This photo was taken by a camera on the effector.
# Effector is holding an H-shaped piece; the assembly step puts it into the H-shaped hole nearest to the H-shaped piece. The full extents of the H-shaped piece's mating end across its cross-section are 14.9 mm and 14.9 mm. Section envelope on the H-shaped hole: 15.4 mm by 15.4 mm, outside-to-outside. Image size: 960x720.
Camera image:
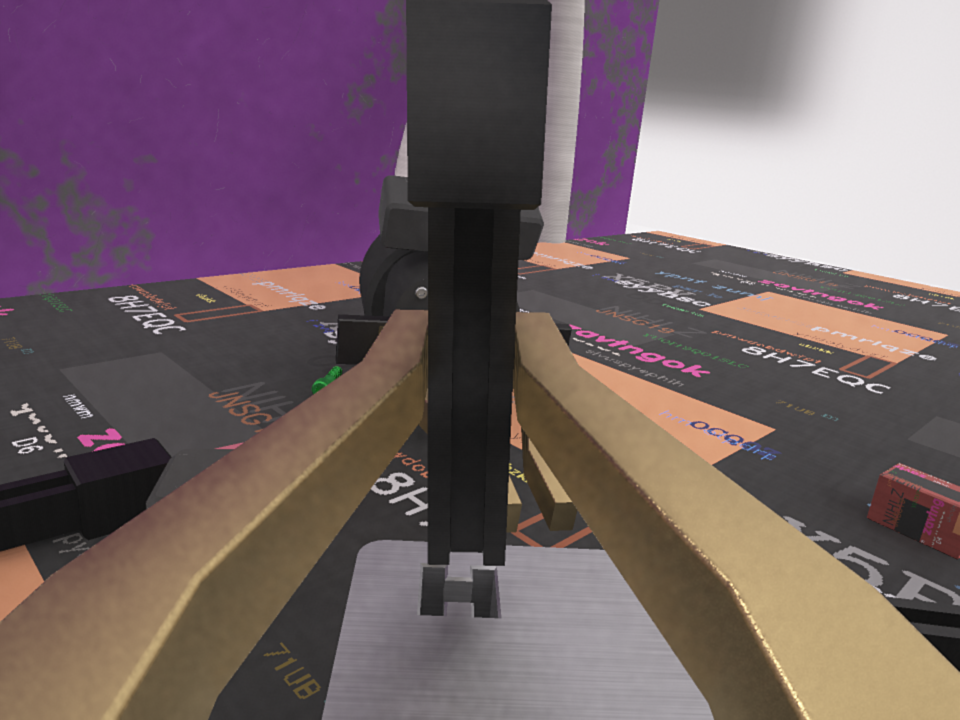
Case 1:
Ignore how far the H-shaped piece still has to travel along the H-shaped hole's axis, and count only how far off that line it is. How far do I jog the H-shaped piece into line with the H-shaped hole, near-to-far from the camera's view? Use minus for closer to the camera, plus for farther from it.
-1.1 mm

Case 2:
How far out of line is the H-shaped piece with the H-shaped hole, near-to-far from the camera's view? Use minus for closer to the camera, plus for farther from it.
+1.1 mm

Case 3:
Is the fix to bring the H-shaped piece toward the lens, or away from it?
Toward the lens, 1.1 mm.

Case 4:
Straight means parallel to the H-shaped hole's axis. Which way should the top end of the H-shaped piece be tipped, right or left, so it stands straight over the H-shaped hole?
It should be tipped right.

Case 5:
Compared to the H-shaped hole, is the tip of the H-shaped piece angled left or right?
Right.

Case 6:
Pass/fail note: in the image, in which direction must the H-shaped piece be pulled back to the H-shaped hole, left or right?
Left
